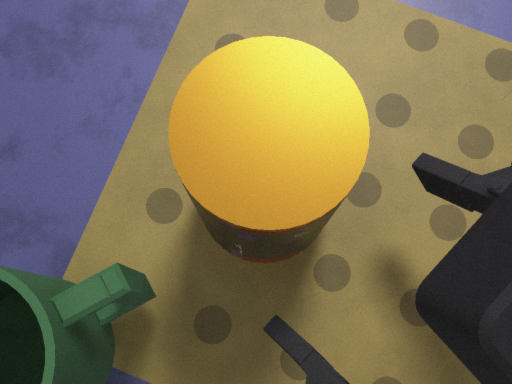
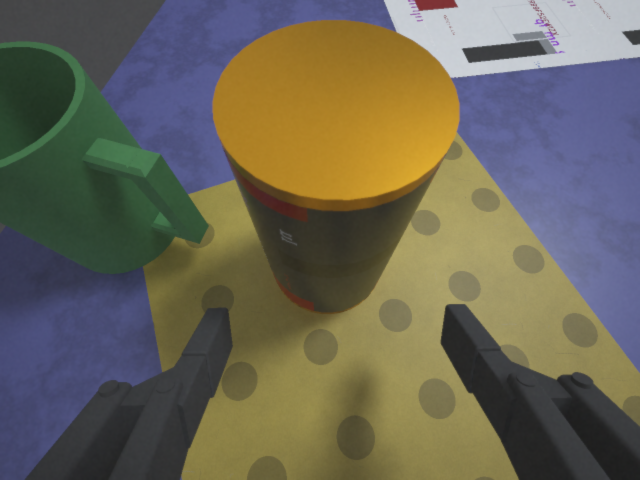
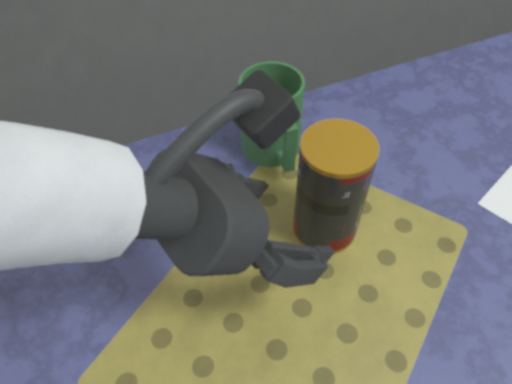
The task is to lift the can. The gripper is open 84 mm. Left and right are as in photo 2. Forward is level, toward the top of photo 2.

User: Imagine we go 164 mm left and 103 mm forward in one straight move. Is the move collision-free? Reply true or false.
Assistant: false
